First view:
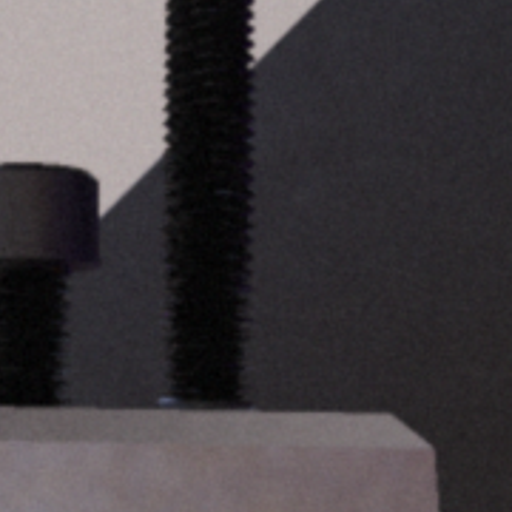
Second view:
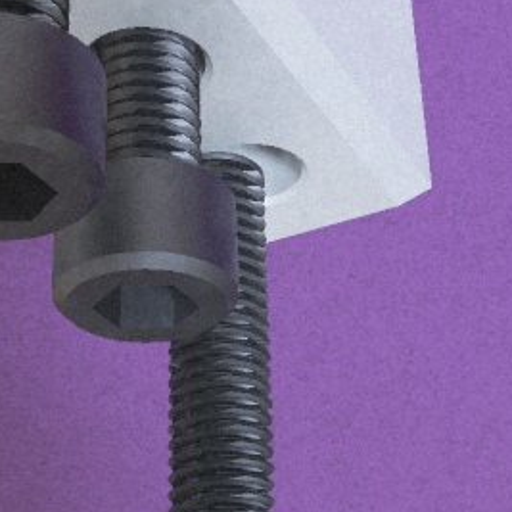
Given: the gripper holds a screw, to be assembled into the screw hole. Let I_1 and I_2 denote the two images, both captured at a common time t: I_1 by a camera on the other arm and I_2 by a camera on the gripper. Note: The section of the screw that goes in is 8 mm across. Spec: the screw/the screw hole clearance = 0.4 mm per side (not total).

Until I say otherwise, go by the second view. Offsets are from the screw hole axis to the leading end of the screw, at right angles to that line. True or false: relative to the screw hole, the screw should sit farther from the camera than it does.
True
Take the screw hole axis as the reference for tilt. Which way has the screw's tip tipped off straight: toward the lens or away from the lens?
Toward the lens, by 2°.
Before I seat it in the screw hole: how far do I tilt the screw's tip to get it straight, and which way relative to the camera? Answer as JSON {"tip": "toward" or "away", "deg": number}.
{"tip": "away", "deg": 2}
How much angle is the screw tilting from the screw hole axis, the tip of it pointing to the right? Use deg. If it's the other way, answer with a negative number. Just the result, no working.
1
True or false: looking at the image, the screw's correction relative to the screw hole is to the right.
True
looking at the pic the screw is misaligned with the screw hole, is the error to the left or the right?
to the left
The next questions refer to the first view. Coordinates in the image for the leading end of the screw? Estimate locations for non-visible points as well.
(206, 408)
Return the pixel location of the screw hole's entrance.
(228, 413)
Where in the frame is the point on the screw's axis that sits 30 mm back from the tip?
(209, 44)
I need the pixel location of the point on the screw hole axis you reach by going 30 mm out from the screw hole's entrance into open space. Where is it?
(218, 55)
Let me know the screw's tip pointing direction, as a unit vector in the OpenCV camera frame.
[-0.05, 0.96, -0.28]
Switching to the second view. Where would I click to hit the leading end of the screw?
(216, 174)
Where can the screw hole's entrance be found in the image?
(249, 177)
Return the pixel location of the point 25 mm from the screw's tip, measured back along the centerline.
(221, 467)
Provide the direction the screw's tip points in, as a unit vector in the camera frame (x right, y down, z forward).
[-0.04, -0.91, 0.41]
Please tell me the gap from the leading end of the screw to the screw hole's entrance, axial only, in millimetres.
0 mm
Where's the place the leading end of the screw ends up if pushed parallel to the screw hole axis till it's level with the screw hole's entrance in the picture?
(216, 171)
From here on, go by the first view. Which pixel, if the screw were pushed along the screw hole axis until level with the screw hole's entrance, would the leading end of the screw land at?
(206, 412)
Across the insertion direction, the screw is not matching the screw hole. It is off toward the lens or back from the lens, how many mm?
Toward the lens, 2 mm.
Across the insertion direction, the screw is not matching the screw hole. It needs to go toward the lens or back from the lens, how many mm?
Back from the lens, 2 mm.
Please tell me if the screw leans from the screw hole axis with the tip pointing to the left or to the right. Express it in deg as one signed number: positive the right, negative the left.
-2
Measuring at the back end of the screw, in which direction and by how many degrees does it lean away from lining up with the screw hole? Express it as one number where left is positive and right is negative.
-2°
